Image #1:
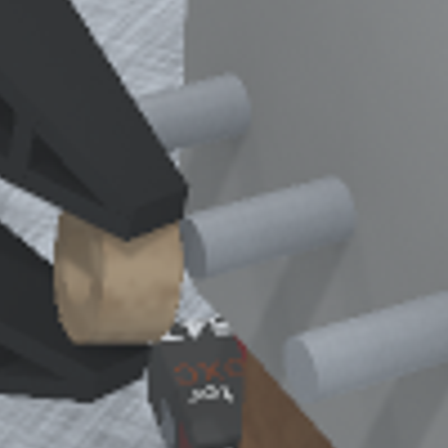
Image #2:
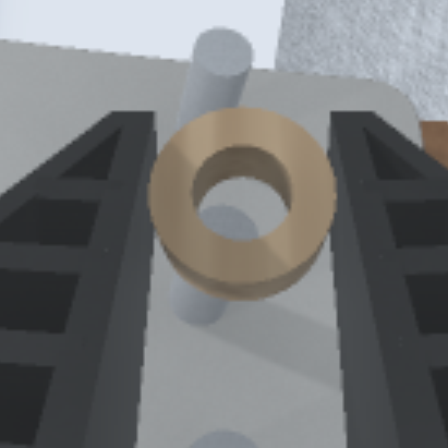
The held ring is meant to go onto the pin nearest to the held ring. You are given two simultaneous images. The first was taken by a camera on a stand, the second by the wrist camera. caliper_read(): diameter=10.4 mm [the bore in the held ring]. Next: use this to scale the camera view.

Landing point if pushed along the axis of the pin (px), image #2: (234, 237)
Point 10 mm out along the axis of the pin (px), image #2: (239, 198)
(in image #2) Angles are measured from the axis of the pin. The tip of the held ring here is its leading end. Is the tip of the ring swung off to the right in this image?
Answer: Yes.
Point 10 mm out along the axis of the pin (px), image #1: (120, 268)
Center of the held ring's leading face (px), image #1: (156, 265)
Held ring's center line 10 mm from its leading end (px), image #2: (242, 193)
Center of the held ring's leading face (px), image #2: (242, 219)
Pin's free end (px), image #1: (191, 248)
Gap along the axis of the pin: 5 mm
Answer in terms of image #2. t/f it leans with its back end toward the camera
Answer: true
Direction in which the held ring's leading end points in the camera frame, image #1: [0.91, -0.03, 0.41]
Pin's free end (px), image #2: (224, 235)
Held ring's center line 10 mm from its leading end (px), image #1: (81, 265)
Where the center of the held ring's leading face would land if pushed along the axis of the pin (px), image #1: (190, 256)
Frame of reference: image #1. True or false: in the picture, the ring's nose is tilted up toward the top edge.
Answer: False
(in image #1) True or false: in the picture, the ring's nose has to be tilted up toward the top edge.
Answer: True
